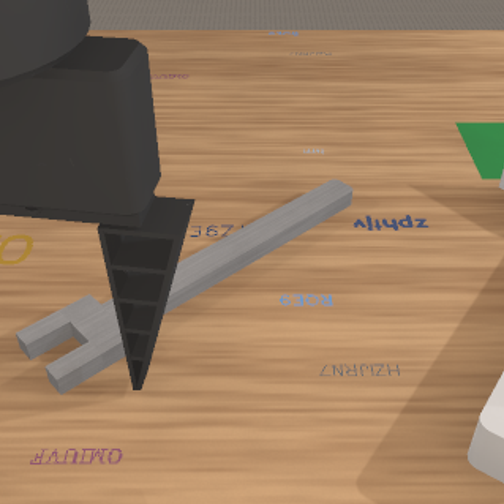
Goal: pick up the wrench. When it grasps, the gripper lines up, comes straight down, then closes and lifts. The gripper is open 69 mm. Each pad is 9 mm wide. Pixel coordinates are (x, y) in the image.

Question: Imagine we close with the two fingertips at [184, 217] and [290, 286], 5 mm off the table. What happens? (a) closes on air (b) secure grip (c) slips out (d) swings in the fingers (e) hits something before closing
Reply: b
